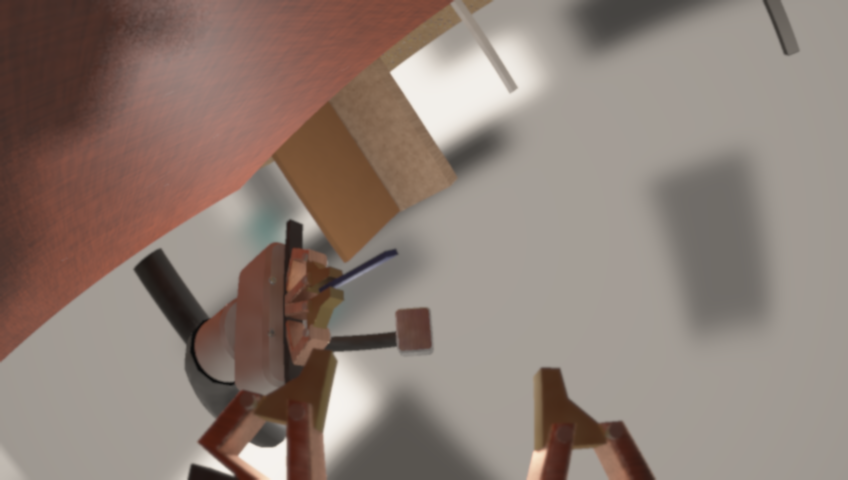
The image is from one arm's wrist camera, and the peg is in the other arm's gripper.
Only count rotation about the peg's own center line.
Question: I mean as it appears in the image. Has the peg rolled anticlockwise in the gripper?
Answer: Yes

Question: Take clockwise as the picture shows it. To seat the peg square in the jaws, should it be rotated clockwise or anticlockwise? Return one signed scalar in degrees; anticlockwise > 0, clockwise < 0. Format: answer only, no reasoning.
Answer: -26

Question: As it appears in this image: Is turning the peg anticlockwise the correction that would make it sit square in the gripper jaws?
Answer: No
